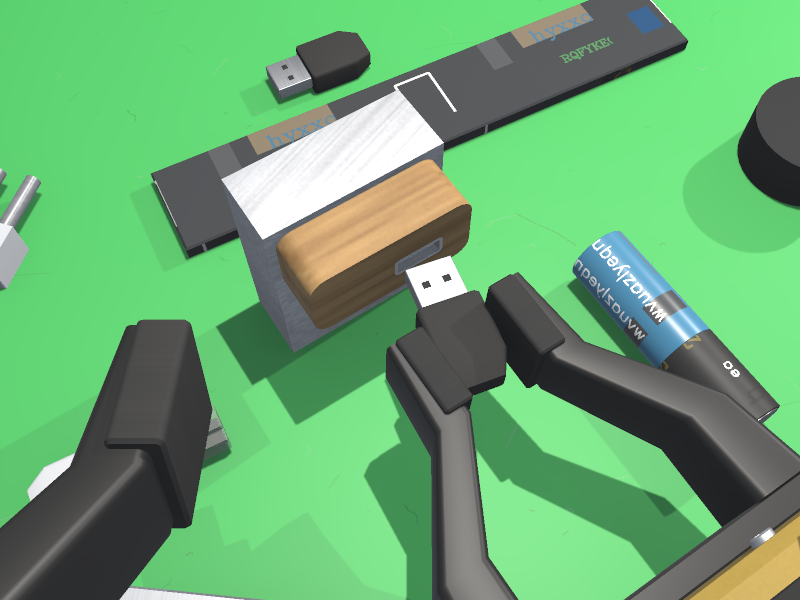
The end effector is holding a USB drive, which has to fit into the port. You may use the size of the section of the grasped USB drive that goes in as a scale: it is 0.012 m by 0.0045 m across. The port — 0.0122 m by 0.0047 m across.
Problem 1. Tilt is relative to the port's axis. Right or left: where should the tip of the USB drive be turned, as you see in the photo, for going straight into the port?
left
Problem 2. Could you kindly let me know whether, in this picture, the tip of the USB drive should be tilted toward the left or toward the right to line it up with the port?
The tip should be tilted toward the left.
